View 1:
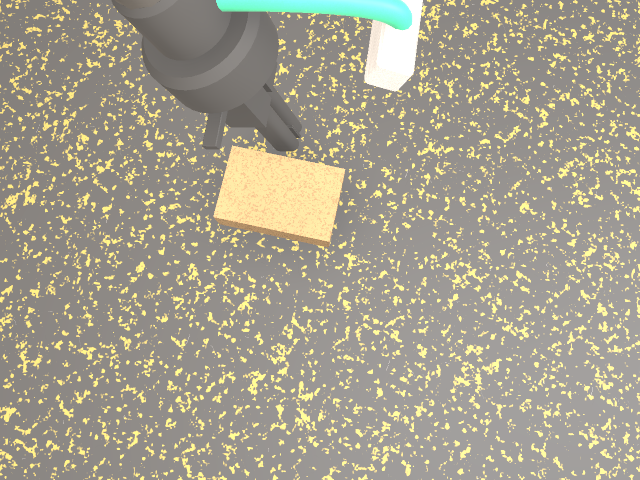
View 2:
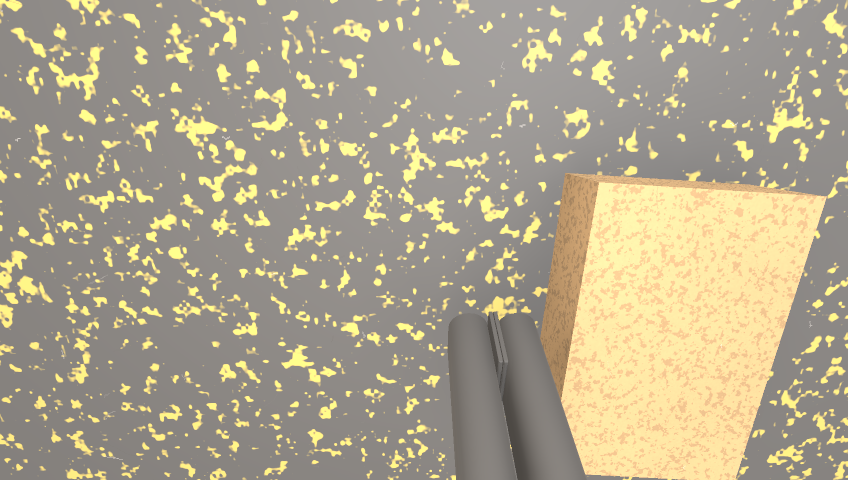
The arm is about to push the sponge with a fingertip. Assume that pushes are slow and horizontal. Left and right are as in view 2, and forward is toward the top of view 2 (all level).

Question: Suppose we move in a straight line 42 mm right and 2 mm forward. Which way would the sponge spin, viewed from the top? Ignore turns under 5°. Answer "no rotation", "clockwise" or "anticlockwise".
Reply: no rotation

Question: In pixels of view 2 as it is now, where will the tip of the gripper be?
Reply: (619, 330)

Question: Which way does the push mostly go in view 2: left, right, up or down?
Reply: right

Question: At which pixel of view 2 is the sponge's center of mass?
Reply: (649, 327)

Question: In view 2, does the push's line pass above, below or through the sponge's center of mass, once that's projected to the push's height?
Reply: Through it
